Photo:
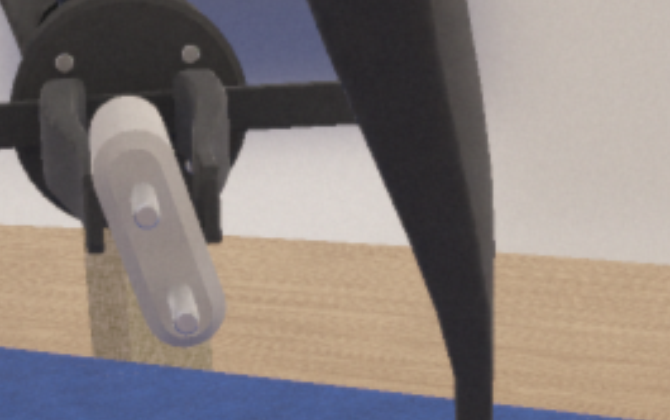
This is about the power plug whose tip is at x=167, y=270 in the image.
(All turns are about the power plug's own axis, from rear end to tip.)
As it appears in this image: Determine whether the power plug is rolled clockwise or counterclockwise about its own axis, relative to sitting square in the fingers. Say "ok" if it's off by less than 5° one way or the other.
counterclockwise
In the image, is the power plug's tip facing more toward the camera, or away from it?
toward
